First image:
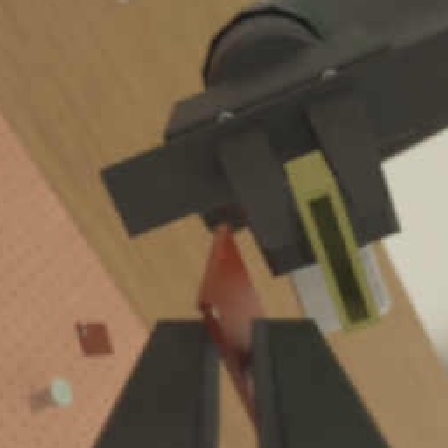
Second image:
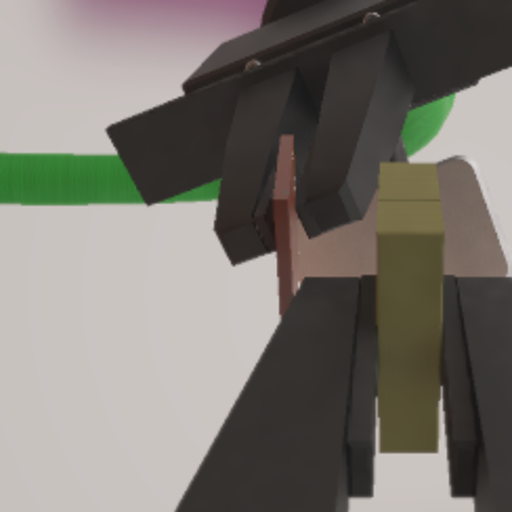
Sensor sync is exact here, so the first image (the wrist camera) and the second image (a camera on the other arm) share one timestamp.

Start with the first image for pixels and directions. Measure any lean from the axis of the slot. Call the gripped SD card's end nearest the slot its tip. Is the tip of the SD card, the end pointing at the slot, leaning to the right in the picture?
Yes
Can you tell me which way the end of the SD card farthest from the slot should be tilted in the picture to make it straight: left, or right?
Right
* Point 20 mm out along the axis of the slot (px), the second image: (405, 211)
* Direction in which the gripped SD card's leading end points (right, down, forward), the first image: [0.08, -0.47, 0.88]
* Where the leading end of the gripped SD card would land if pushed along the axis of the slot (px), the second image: (284, 281)
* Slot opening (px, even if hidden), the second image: (407, 263)
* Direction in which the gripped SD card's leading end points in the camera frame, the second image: [0.09, 0.44, -0.90]
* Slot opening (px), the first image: (340, 262)
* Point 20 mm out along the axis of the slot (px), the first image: (358, 308)
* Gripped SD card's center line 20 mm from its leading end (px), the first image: (239, 333)
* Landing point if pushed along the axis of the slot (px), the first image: (246, 281)
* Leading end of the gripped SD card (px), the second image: (285, 280)
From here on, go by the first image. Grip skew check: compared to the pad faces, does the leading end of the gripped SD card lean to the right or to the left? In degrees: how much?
5 deg right
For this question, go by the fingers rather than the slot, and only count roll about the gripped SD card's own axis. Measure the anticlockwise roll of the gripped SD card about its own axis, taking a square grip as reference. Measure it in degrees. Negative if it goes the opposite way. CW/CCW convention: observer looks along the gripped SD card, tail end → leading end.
22
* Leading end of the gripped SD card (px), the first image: (246, 282)
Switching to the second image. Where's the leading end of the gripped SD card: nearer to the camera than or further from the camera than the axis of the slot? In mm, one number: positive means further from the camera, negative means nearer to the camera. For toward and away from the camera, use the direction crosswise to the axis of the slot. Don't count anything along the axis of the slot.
5.0
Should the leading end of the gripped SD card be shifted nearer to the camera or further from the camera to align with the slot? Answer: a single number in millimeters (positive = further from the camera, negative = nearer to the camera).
-5.0
